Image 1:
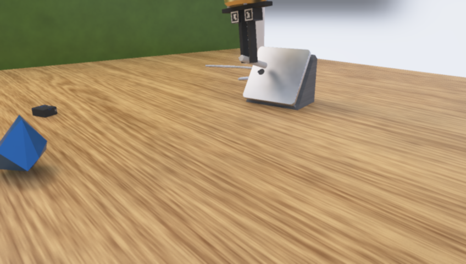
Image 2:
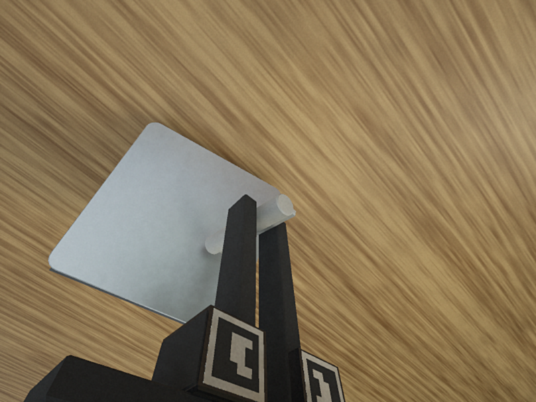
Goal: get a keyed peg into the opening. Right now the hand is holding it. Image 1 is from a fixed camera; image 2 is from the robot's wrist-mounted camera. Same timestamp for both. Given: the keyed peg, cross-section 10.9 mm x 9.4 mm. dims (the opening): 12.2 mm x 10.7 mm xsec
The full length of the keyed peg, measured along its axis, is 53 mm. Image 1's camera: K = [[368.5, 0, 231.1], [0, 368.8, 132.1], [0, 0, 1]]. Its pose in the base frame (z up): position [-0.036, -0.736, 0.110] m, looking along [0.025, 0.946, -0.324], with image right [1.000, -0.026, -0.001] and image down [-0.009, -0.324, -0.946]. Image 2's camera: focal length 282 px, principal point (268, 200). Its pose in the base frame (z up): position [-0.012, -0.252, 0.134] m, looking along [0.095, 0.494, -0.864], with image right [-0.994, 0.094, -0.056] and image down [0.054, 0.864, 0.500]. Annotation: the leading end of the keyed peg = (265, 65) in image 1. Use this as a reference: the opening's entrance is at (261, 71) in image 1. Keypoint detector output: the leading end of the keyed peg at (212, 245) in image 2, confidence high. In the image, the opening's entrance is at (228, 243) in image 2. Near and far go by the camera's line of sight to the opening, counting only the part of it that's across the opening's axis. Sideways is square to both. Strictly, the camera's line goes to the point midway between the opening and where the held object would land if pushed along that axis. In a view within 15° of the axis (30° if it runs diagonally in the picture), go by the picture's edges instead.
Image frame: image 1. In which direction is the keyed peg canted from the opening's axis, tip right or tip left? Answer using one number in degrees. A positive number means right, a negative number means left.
22
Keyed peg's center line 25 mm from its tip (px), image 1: (254, 62)
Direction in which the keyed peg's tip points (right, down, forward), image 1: [0.73, 0.08, 0.68]
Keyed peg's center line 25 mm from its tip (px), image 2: (242, 228)
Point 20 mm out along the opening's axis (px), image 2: (239, 235)
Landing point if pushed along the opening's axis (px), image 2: (208, 248)
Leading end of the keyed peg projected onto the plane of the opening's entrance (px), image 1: (267, 68)
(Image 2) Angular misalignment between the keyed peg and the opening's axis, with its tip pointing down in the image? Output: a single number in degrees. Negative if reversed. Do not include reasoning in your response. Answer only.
9
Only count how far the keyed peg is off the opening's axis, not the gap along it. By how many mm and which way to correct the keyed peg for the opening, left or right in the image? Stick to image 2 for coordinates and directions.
10.5 mm right
